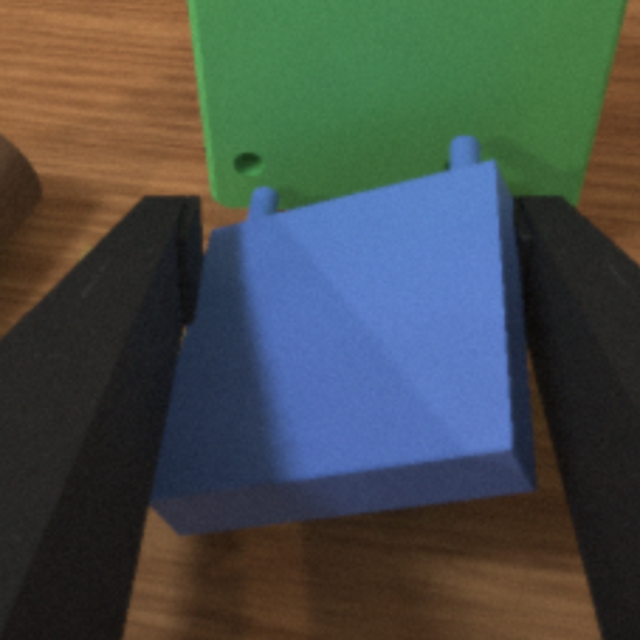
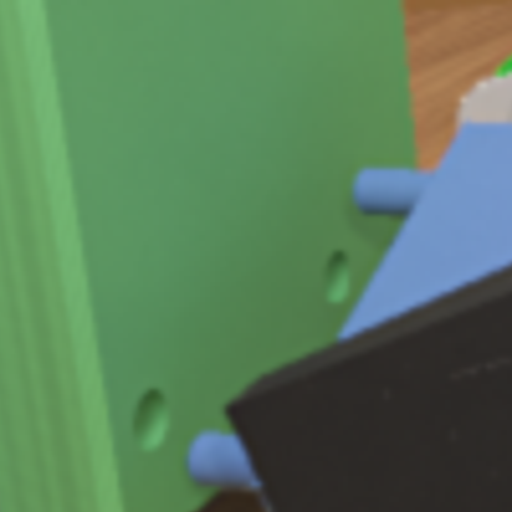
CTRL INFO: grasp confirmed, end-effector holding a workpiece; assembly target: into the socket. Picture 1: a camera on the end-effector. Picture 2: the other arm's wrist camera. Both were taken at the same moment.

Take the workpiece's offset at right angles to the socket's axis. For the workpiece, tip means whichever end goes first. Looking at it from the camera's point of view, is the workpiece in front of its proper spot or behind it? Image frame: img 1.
front
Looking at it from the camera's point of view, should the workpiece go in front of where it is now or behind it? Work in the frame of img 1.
behind
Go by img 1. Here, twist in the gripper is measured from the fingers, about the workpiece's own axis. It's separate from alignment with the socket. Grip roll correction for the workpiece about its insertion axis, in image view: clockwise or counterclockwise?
clockwise
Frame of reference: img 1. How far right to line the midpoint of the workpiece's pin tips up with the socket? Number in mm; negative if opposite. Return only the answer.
-1.7
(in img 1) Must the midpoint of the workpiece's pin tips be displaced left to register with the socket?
yes
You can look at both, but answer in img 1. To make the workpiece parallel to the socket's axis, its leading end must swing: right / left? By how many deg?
4 degrees left
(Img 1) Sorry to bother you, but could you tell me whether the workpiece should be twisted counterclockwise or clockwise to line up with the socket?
Clockwise
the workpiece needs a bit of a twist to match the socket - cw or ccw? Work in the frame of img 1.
cw
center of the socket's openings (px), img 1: x=353, y=166
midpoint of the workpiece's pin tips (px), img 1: x=362, y=170
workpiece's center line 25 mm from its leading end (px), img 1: x=352, y=271
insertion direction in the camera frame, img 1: [0.03, -0.64, 0.77]
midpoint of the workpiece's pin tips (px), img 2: x=286, y=317
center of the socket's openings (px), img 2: x=250, y=343
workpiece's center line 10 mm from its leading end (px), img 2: x=365, y=324
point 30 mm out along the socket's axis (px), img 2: x=501, y=364
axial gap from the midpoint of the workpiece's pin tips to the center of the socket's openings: 3.8 mm
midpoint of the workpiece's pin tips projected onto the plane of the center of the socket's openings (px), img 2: x=255, y=314
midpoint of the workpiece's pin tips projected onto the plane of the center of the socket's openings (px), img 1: x=362, y=156
